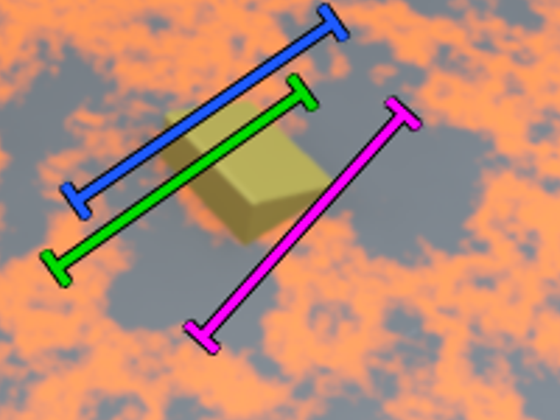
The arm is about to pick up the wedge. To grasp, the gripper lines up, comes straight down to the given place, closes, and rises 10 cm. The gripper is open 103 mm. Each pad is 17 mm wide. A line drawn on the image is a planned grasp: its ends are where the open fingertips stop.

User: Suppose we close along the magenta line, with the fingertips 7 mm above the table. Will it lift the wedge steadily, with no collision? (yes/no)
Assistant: no
